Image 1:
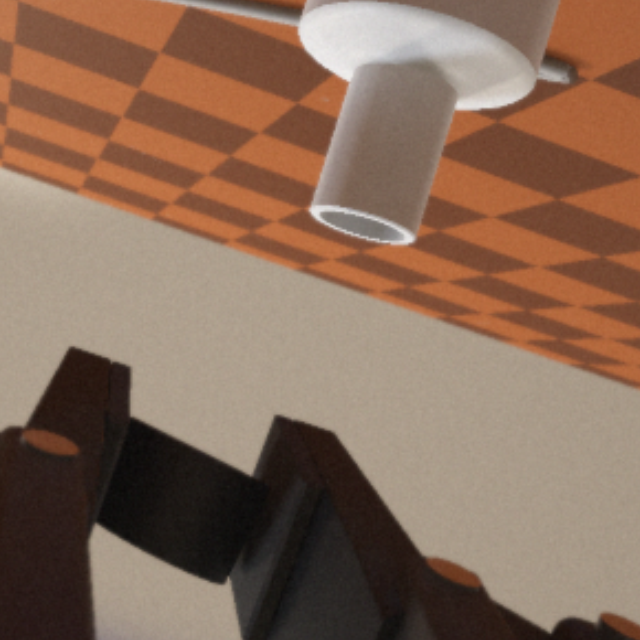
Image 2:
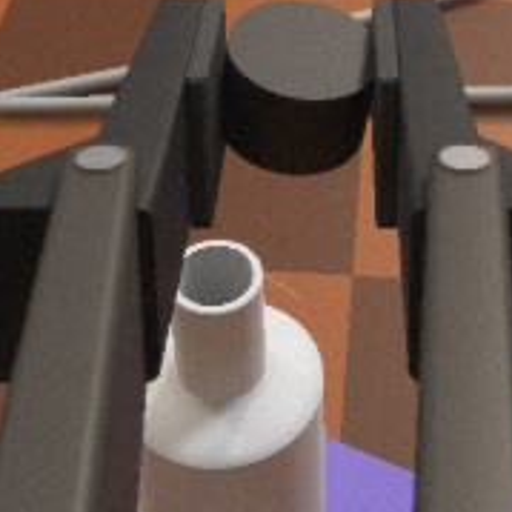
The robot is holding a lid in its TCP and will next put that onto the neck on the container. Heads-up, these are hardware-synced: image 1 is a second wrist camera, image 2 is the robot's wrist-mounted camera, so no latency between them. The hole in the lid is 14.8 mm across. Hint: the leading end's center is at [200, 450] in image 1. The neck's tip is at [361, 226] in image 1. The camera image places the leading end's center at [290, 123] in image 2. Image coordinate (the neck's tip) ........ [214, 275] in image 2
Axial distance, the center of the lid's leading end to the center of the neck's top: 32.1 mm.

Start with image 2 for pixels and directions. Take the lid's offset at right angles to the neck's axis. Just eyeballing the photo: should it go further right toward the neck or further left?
It should go further left.
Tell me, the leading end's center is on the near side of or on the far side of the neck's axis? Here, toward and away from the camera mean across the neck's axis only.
Near side
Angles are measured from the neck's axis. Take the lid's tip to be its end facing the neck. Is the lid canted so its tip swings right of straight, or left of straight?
Left
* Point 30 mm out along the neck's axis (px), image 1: [289, 460]
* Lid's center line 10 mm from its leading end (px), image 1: [162, 528]
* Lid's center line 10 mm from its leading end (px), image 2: [301, 61]
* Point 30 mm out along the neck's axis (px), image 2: [202, 113]
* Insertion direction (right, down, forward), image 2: [0.00, 0.83, 0.56]
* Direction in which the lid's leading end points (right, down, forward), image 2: [-0.15, 0.82, 0.54]
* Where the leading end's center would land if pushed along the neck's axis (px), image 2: [295, 299]
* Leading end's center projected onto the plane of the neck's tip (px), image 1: [282, 191]
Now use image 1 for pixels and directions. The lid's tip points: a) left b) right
b
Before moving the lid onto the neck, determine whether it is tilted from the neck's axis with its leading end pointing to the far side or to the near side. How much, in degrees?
Far side, 1°
